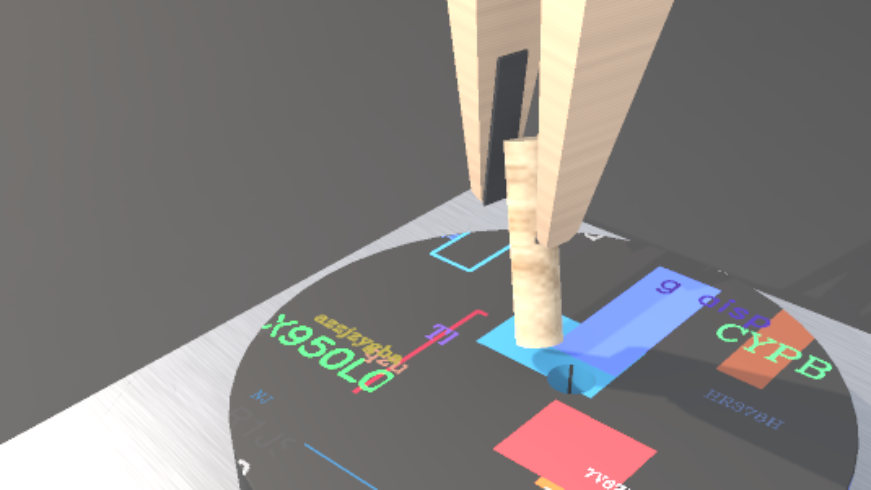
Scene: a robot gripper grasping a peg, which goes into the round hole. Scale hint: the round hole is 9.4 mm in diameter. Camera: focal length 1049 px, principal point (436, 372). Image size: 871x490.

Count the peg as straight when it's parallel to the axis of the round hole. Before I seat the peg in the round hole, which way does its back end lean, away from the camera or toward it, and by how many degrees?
Away from the camera, by 20 degrees.
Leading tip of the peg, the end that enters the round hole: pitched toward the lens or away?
Toward the lens
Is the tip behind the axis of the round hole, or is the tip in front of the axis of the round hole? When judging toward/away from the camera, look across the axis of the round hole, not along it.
behind
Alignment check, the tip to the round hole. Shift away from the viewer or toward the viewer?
toward
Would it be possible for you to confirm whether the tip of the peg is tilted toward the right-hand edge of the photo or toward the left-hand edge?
It is tilted toward the right-hand edge.
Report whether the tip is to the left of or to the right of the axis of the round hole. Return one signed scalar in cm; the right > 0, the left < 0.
-0.66
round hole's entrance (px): (571, 379)
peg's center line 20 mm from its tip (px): (534, 239)
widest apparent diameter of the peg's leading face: 47 px
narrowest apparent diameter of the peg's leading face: 13 px
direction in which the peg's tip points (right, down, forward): [0.08, 0.95, 0.29]
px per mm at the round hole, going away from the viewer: 3.2
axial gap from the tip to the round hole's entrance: 0.40 cm
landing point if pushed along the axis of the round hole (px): (538, 357)
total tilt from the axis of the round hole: 21 deg
